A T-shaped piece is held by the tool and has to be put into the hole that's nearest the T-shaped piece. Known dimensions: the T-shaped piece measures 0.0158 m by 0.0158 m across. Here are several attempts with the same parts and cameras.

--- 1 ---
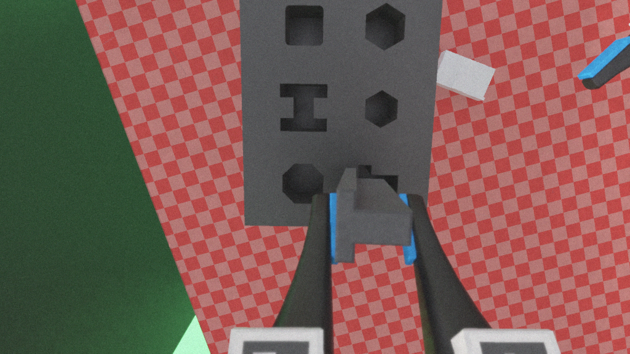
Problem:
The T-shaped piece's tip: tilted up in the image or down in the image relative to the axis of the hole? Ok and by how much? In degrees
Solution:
down, 6 degrees

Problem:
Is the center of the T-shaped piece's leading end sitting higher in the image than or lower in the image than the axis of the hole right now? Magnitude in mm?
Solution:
0.0 mm

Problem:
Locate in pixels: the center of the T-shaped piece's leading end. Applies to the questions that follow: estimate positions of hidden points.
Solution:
(364, 187)

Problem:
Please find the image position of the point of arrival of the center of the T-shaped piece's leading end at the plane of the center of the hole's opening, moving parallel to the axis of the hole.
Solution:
(363, 185)

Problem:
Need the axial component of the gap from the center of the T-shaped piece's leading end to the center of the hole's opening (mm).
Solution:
4.1 mm

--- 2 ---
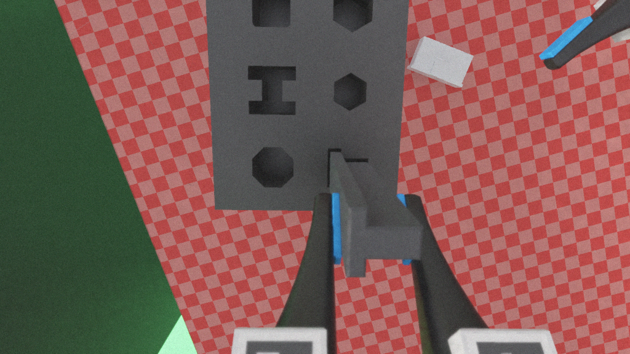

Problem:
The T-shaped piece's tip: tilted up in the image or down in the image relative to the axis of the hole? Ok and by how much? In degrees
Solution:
0 degrees

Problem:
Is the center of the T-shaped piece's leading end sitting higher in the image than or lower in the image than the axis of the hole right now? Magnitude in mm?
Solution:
0.0 mm

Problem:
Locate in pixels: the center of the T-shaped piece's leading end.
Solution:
(348, 170)

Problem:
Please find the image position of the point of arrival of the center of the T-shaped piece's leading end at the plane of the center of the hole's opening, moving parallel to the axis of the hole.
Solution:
(347, 168)

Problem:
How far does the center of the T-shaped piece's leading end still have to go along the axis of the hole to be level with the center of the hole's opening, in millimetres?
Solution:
Hard to tell from nearly end-on: probably 1 to 19 mm. A side view would help.

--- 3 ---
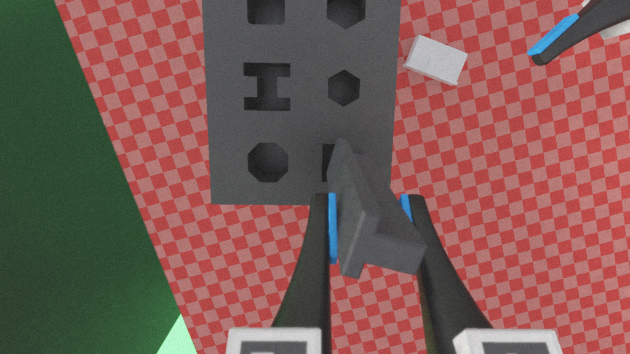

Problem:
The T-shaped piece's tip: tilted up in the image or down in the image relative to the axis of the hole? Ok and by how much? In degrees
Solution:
up, 5 degrees

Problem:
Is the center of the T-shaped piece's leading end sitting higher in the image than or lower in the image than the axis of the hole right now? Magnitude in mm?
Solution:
higher, 2.9 mm

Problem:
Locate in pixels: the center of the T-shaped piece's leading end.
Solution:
(349, 160)

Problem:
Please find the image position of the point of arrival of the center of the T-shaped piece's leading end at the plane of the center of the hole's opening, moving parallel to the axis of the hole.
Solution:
(348, 157)

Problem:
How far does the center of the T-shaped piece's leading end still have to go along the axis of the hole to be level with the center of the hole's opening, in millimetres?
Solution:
Hard to tell from nearly end-on: probably 5 to 22 mm. A side view would help.

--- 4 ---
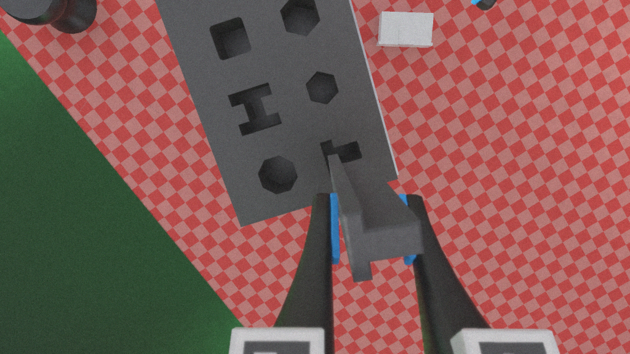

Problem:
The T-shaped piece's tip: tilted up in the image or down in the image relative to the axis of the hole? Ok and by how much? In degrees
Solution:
0 degrees

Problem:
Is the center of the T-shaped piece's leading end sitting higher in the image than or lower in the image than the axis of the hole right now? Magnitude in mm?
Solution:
lower, 3.5 mm

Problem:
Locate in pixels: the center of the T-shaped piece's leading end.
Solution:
(348, 170)

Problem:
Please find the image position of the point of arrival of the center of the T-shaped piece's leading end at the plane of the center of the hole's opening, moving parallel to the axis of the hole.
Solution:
(344, 162)

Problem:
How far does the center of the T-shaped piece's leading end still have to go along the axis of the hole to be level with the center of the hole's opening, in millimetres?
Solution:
Hard to tell from nearly end-on: probably 17 to 36 mm. A side view would help.

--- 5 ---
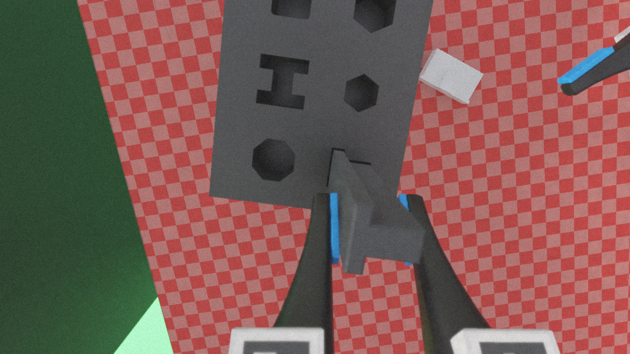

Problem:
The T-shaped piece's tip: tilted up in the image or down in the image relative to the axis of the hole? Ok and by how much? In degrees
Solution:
0 degrees

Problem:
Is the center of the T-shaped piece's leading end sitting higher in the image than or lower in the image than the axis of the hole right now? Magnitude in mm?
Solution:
higher, 0.2 mm

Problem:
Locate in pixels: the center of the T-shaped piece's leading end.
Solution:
(349, 170)

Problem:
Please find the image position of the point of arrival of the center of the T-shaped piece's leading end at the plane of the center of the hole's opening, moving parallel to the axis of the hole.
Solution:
(348, 170)

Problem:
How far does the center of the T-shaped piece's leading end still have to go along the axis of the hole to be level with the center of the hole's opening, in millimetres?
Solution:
Hard to tell from nearly end-on: probably 0 to 16 mm. A side view would help.
